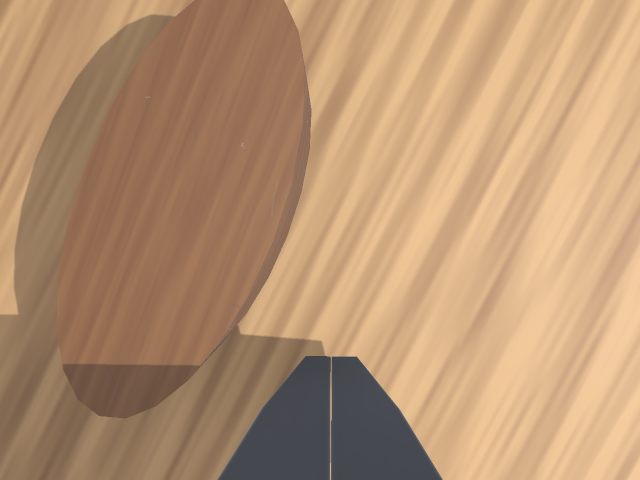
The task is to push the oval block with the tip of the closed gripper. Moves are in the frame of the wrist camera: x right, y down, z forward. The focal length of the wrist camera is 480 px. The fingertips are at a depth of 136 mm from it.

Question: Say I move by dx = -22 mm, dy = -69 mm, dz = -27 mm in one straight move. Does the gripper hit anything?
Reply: Yes

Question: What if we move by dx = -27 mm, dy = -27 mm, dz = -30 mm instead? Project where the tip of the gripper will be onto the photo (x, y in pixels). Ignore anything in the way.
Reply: (213, 284)
